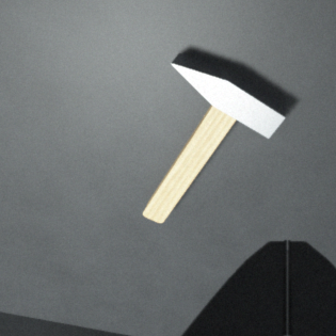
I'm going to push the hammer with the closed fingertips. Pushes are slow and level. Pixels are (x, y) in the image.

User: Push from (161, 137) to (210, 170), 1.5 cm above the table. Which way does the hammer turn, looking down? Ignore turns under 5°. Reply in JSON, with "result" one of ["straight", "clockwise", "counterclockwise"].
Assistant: {"result": "counterclockwise"}
